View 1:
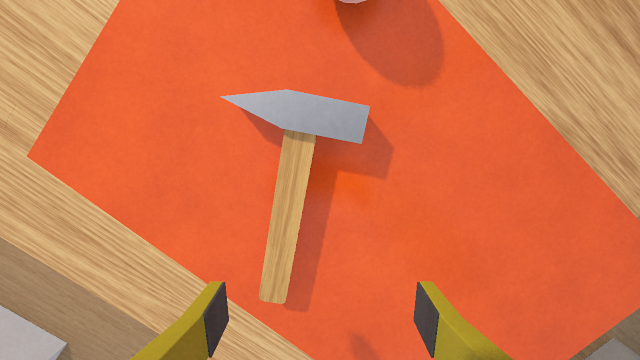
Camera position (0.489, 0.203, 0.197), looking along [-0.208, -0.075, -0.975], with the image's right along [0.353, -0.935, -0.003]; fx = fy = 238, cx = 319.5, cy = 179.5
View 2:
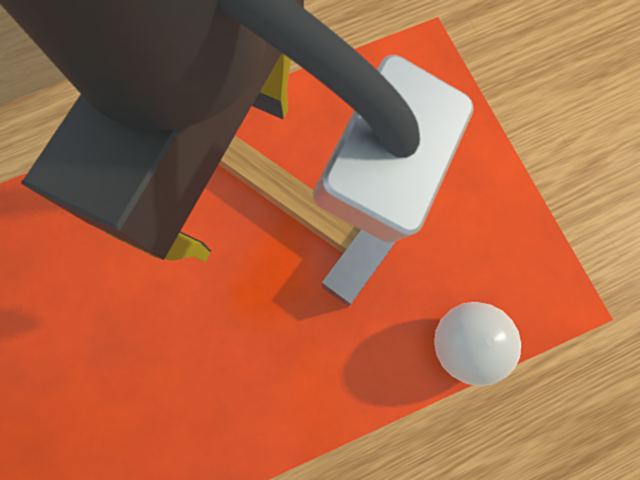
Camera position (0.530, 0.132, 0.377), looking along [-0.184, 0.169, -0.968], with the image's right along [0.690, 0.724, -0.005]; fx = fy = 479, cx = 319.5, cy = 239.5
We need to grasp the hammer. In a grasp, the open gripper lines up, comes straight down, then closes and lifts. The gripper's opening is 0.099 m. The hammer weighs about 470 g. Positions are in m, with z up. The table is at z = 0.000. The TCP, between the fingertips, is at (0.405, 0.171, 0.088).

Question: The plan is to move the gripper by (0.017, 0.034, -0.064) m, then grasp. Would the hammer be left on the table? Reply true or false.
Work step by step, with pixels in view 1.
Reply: Open fingertips: (221, 210) and (351, 210)
Their height above the table: 0.024 m
Way in: clear.
Between the pads: nothing. They close 0.005 m short of it.
Answer: true
